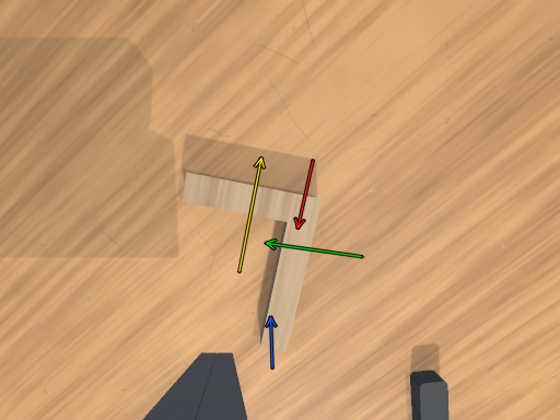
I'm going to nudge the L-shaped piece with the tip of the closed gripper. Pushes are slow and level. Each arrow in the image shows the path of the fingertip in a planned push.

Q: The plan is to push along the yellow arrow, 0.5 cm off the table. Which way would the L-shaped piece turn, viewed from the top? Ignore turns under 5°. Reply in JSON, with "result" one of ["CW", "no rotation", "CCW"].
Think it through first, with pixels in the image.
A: The push goes from (239, 271) to (261, 158).
In the image, it goes mostly up.
The center of mass is at (269, 243).
The push's line passes left of the center of mass.
Pushing up, left of the center of mass, turns it clockwise.
Answer: {"result": "CW"}
